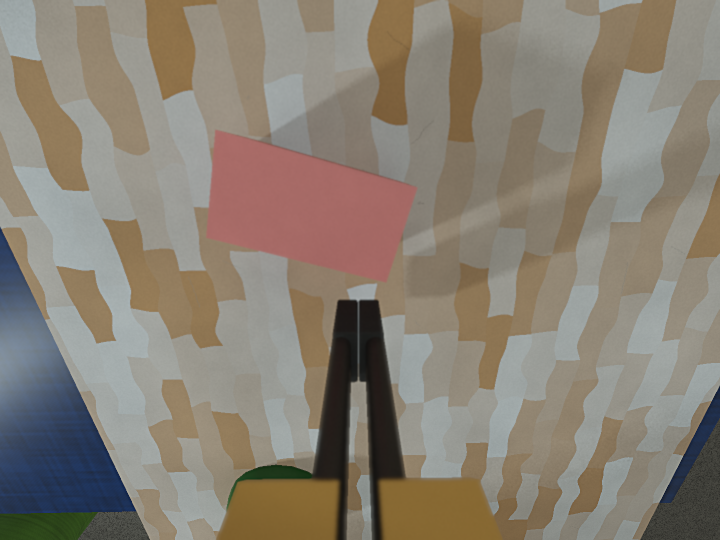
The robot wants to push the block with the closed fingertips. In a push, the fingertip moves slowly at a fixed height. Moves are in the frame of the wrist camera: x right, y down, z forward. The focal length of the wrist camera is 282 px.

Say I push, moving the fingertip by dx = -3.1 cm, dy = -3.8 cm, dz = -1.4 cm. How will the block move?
It slides, and turns clockwise by about 20° (seen from above).

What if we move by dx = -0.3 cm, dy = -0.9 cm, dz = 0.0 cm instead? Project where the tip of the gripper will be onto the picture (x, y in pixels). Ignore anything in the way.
(350, 296)
